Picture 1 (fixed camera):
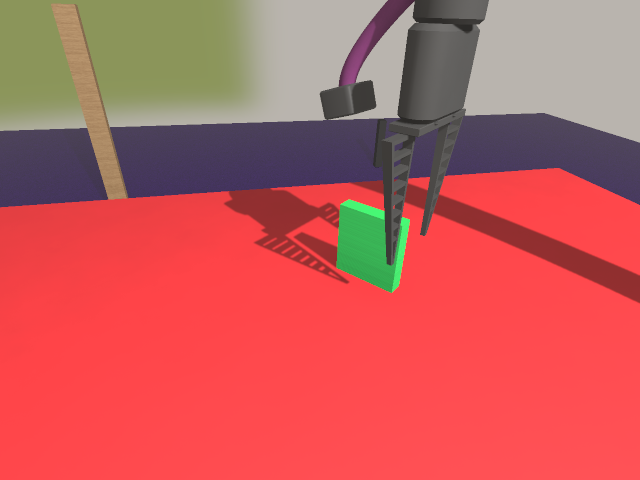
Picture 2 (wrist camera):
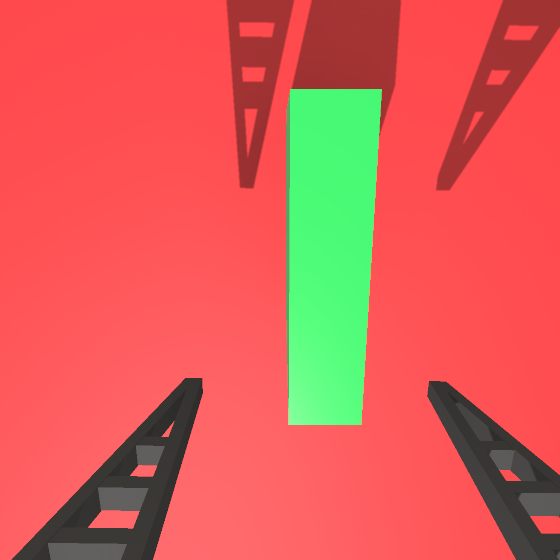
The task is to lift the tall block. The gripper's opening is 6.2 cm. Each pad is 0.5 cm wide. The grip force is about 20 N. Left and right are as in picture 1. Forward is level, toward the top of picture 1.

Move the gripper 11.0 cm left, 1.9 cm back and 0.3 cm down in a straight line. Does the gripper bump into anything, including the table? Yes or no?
Yes
